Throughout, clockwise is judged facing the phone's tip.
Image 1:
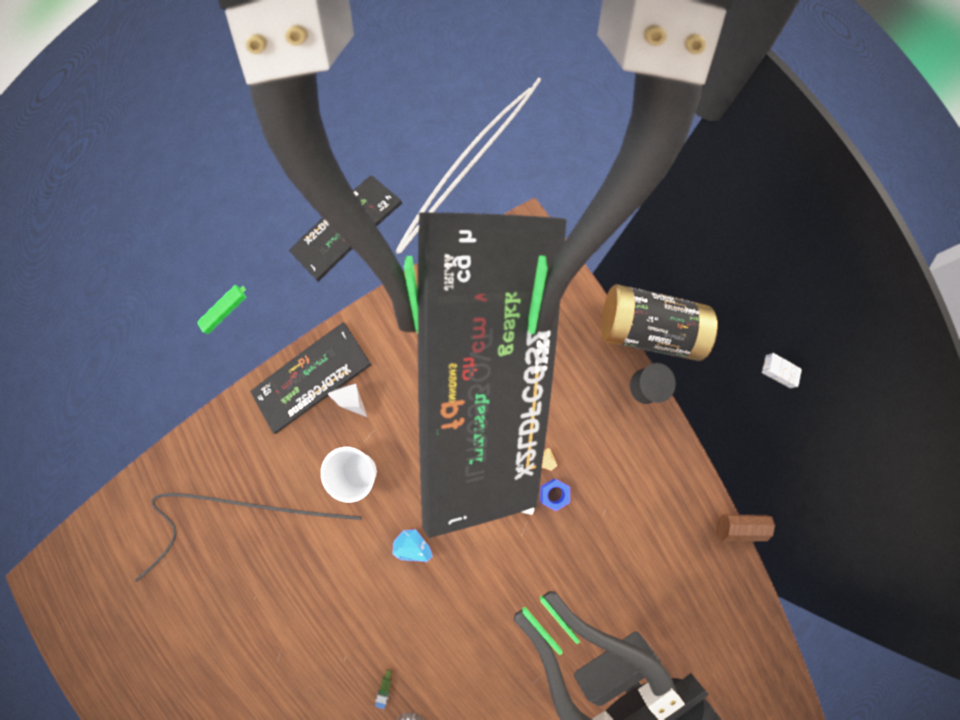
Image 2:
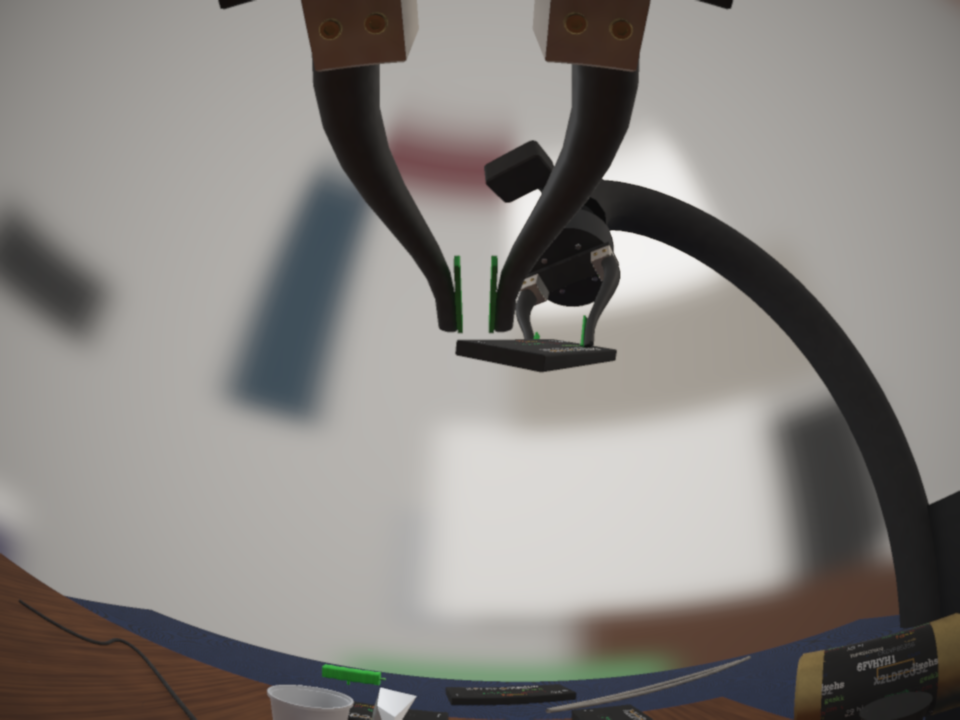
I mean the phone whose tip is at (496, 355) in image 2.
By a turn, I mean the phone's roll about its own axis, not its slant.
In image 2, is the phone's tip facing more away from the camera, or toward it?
Toward
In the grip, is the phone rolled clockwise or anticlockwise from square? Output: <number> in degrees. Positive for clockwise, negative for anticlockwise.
26
